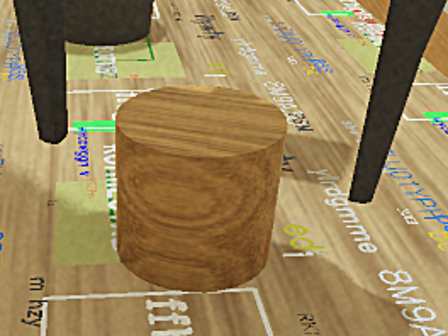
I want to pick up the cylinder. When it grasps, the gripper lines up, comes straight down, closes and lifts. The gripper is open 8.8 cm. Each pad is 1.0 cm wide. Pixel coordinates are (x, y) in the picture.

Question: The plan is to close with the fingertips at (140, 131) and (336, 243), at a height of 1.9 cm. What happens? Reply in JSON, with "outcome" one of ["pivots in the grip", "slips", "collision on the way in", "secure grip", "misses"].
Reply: {"outcome": "secure grip"}
